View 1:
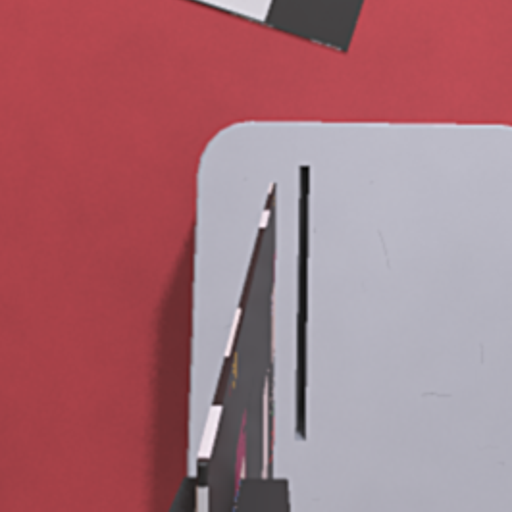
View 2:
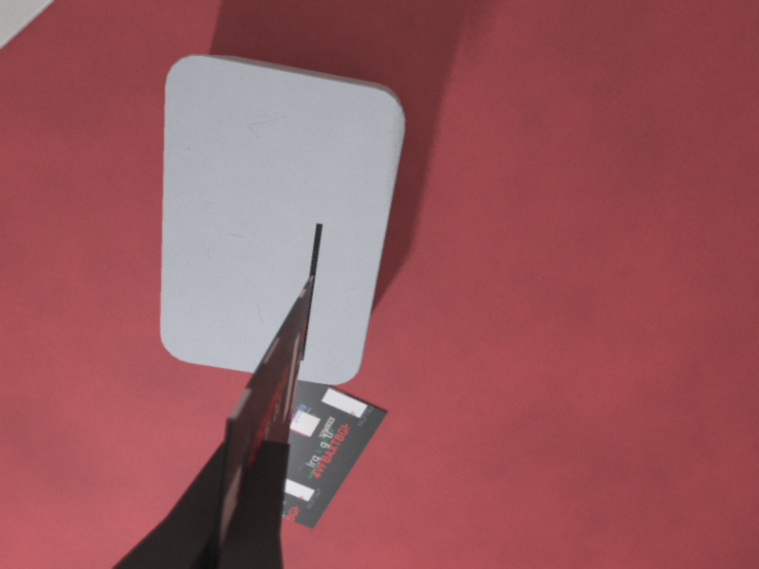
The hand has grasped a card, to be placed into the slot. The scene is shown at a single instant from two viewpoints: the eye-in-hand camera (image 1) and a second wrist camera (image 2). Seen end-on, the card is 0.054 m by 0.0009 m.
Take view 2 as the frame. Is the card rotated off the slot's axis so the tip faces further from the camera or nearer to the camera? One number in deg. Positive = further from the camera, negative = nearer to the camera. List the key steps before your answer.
Tip at (297, 368)
30 mm back along its center line: (279, 416)
If it were straight, that would be at (277, 438)
The difference has a component of 19.9 px nearer to the camera
At about 3.59 px/mm, that's 19.9 / 3.59 = 5.5 mm
Its rear end leans asin(5.5 / 30) = 11° that way, so its tip points further from the camera
Answer: 11

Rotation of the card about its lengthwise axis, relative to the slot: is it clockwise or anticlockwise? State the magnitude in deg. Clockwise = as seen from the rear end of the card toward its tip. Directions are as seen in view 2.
0 degrees
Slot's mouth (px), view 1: (302, 299)
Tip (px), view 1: (272, 349)
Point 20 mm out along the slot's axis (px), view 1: (299, 317)
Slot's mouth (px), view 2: (309, 295)
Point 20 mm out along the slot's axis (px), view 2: (301, 320)
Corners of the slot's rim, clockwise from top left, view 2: (316, 223), (322, 224), (303, 360), (297, 359)
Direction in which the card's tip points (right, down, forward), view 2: [-0.02, -0.21, 0.98]
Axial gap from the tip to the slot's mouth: 49.1 mm
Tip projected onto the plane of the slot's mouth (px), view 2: (318, 297)
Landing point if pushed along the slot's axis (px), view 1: (286, 298)

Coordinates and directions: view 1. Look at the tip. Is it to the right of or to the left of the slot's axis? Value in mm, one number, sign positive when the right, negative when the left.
-3.4
